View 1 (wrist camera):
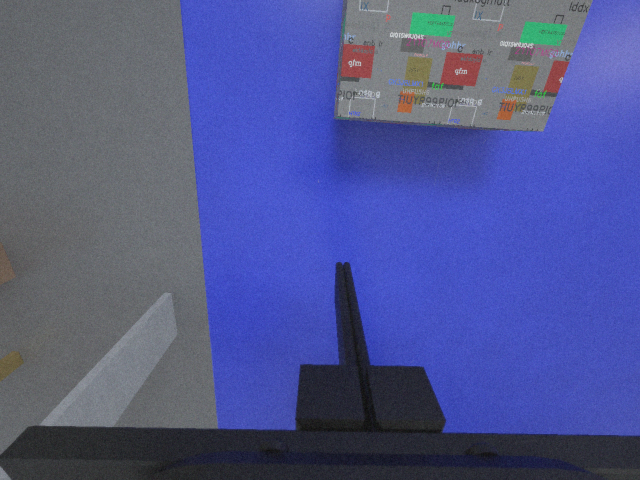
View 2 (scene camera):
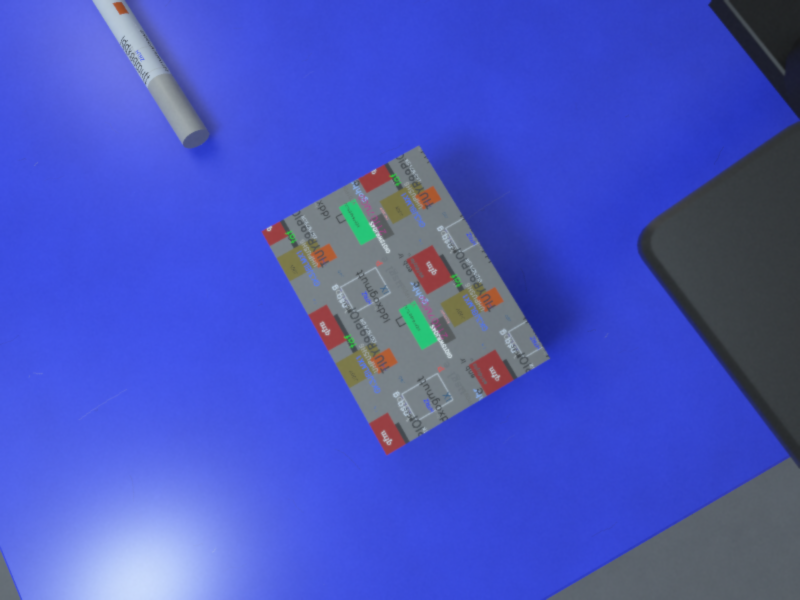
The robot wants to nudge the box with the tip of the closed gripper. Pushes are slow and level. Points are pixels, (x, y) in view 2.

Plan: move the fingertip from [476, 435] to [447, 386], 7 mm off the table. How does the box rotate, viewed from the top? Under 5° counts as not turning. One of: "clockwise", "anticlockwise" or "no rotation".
no rotation
